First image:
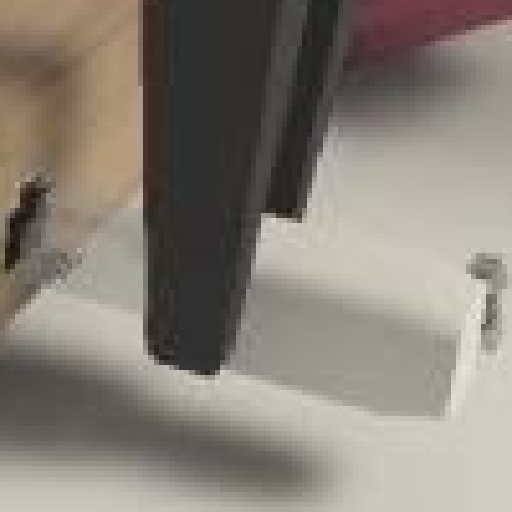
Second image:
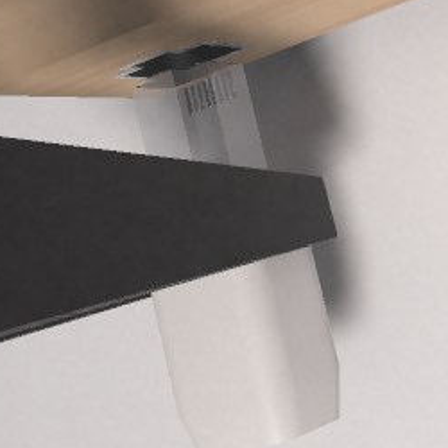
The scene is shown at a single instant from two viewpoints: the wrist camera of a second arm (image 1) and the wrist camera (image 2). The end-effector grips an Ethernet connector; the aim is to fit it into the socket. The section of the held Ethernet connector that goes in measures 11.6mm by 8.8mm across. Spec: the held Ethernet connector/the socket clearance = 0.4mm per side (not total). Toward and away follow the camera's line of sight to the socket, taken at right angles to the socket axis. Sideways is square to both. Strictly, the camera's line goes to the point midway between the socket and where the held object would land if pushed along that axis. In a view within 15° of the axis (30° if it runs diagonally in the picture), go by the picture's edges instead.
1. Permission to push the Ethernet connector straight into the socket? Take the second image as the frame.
Yes. It's lined up and straight, so guide it straight in.
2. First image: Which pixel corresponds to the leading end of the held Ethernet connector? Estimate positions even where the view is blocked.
(39, 235)
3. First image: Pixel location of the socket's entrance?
(26, 228)
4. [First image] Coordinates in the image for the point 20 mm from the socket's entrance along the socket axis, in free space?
(200, 274)
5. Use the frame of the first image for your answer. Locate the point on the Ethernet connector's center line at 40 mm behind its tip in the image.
(408, 334)
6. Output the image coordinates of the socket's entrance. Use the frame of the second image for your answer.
(183, 61)
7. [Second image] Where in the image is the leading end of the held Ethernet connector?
(187, 75)
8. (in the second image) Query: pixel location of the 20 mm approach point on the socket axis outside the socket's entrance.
(220, 216)
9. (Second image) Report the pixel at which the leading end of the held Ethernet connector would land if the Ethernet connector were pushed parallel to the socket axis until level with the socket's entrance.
(184, 62)
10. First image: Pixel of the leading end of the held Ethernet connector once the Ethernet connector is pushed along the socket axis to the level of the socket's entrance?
(25, 231)
